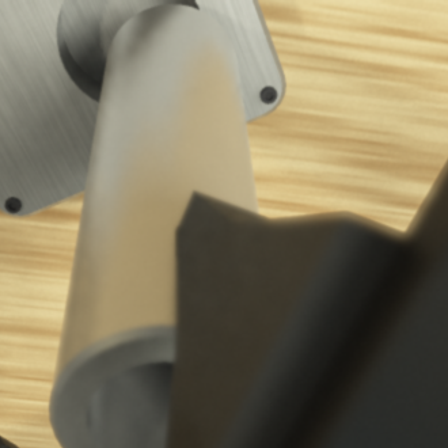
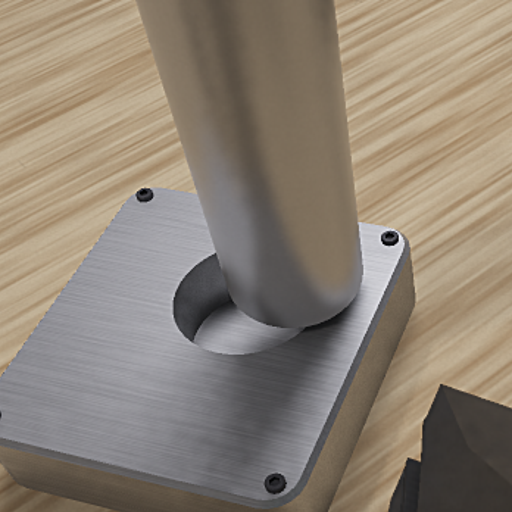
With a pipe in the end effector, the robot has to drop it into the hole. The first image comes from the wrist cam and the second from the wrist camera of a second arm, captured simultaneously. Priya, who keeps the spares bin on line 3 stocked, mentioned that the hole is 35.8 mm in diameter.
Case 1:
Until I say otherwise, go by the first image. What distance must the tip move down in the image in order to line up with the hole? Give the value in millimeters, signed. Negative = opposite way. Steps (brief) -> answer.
Tip at (171, 70), hole at (130, 38)
Gap along the axis ≈ 4.1 mm
Pushed straight in, it lands at (171, 66)
Its miss has a component of 28.4 px down in the image
Scale that way ≈ 4.16 px/mm
Offset = 28.4 / 4.16 = 6.8 mm
So: -6.8
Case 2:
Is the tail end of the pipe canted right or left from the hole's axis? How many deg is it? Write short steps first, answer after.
Tip at (171, 70)
50 mm back along its center line: (170, 170)
If it were straight, that would be at (181, 144)
The difference has a component of 10.6 px left
At about 5.12 px/mm, that's 10.6 / 5.12 = 2.1 mm
Its tail end leans asin(2.1 / 50) = 2° that way, so its tip points right
So: 2 degrees left
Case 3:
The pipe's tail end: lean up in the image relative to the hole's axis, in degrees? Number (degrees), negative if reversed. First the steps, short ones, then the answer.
Tip at (171, 70)
50 mm back along its center line: (170, 170)
If it were straight, that would be at (181, 144)
The difference has a component of 27.2 px down in the image
At about 4.87 px/mm, that's 27.2 / 4.87 = 5.6 mm
Its tail end leans asin(5.6 / 50) = 6° that way, so its tip points up in the image
So: -6
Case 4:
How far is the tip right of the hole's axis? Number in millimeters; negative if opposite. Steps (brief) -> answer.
Tip at (171, 70), hole at (130, 38)
Gap along the axis ≈ 4.1 mm
Pushed straight in, it lands at (171, 66)
Its miss has a component of 40.3 px right
Scale that way ≈ 4.09 px/mm
Offset = 40.3 / 4.09 = 9.9 mm
So: 9.9
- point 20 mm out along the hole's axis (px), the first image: (130, 60)
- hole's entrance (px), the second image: (248, 296)
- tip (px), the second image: (295, 272)
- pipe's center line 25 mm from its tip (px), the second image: (279, 196)
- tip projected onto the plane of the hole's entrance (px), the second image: (298, 284)
